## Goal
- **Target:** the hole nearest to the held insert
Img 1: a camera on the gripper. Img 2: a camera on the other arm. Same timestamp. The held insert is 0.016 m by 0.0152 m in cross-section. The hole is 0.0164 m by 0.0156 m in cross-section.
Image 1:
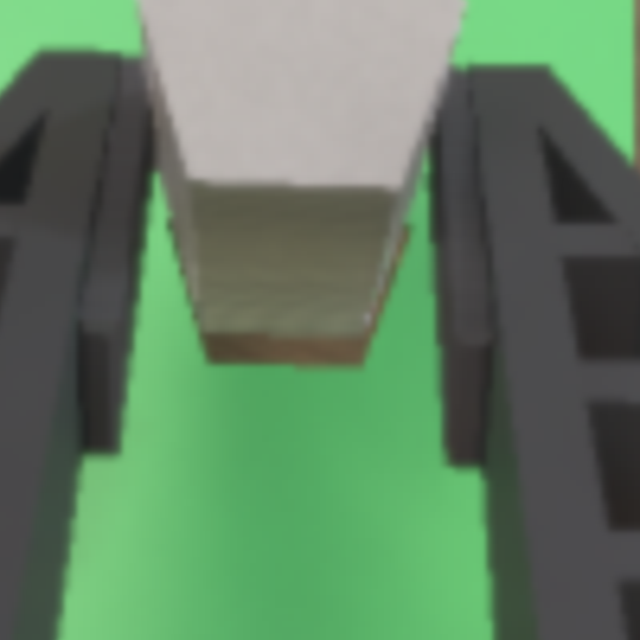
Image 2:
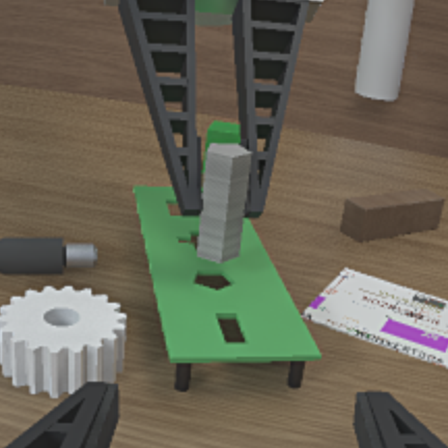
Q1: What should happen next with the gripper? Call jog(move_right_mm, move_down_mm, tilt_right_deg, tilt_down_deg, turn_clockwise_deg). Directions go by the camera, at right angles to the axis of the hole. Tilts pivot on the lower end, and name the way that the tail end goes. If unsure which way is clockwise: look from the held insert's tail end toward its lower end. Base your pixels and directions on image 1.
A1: jog(0.1, -0.1, -1, 0, 0)
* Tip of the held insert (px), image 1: [286, 227]
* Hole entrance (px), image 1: [287, 262]
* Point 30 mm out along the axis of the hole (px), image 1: [291, 149]
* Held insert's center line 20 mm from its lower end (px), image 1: [292, 149]
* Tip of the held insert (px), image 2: [216, 253]
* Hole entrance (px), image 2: [213, 279]
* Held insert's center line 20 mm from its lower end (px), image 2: [222, 203]
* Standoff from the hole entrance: 11 mm
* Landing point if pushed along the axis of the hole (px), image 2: [213, 279]
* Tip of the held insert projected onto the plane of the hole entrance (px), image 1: [285, 263]

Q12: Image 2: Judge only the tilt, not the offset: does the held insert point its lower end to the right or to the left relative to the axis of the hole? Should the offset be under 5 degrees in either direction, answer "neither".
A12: neither

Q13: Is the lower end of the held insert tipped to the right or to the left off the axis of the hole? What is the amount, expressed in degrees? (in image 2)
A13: 1 degree right
